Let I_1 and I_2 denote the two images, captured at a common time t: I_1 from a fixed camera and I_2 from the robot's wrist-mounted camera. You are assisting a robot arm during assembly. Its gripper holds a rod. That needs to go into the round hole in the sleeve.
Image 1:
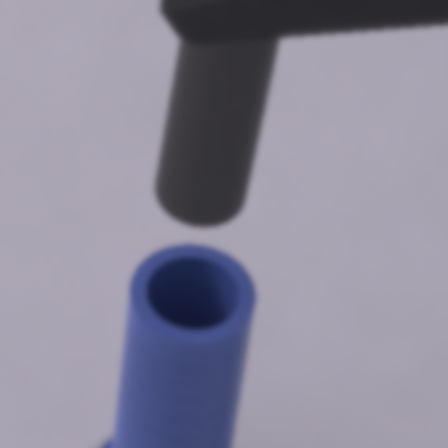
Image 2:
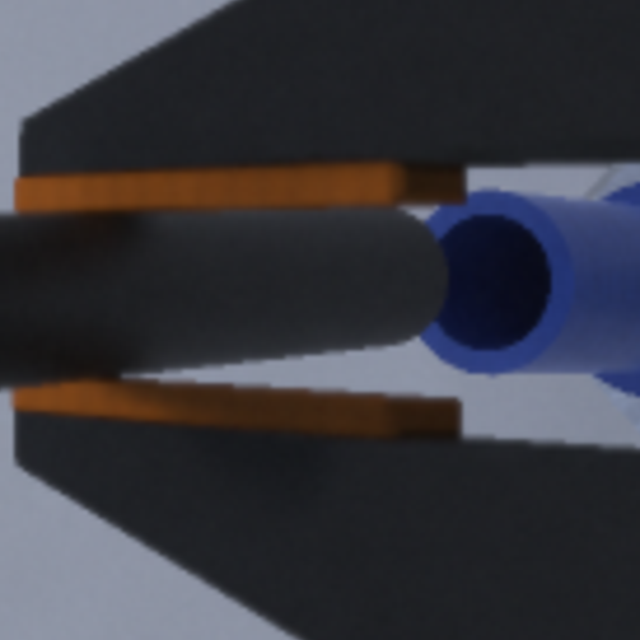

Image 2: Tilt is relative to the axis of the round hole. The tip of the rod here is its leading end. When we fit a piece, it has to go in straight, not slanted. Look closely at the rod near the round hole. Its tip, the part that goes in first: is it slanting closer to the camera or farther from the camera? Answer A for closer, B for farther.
B
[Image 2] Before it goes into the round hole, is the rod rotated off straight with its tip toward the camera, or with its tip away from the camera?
It's rotated with its tip away from the camera.
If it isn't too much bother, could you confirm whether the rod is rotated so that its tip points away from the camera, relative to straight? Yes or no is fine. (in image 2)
Yes
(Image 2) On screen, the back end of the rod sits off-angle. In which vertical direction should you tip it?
Up
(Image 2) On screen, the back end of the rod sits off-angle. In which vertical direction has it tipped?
Down
